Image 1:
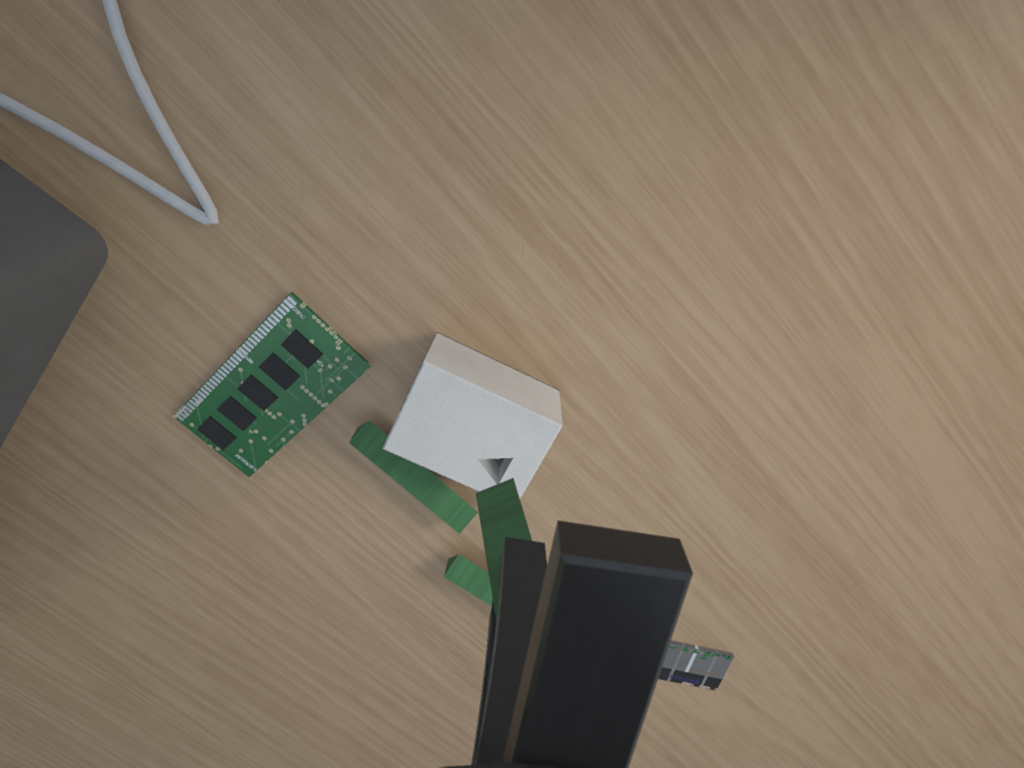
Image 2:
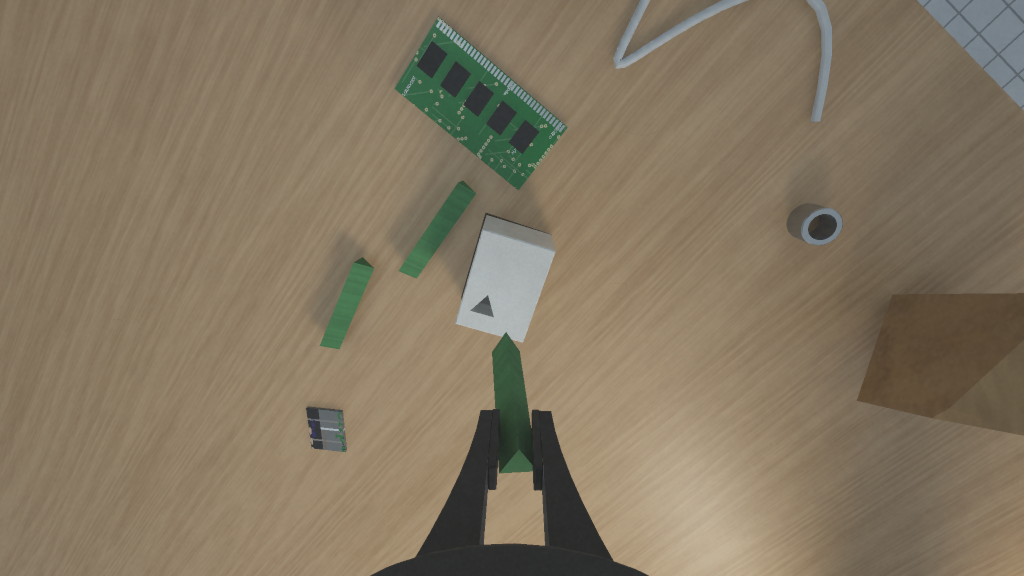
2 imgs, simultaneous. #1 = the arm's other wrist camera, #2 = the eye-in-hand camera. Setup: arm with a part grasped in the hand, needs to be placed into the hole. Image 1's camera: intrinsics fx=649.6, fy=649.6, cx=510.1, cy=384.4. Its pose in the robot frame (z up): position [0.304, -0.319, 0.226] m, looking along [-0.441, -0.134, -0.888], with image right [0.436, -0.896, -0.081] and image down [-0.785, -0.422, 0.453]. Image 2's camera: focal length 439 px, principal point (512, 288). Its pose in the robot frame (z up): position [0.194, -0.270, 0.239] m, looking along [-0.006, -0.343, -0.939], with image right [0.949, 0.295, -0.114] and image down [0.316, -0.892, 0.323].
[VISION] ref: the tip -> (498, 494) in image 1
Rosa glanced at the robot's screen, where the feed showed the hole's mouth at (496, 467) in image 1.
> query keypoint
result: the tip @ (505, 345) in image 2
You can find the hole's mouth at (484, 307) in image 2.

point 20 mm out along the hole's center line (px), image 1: (492, 498)
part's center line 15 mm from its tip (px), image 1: (505, 521)
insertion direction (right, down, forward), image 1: [0.03, -0.36, 0.93]
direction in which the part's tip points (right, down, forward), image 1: [-0.13, -0.30, 0.94]
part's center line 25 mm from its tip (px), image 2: (510, 386)
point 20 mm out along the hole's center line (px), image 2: (480, 325)
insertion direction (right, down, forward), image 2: [0.01, -0.36, 0.93]
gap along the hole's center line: 36 mm
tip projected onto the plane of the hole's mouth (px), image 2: (507, 309)
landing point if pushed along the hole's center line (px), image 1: (504, 438)
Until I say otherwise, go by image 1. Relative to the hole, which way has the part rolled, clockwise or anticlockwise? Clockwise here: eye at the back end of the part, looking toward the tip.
anticlockwise
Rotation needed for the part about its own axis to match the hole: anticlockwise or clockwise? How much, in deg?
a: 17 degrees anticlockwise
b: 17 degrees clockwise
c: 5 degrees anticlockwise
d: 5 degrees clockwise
b
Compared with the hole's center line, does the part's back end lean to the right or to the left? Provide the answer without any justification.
right
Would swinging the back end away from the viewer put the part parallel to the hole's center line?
yes
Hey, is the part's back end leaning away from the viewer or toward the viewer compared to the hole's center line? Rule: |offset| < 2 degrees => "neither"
toward
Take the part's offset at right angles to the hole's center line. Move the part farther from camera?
Yes
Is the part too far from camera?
No
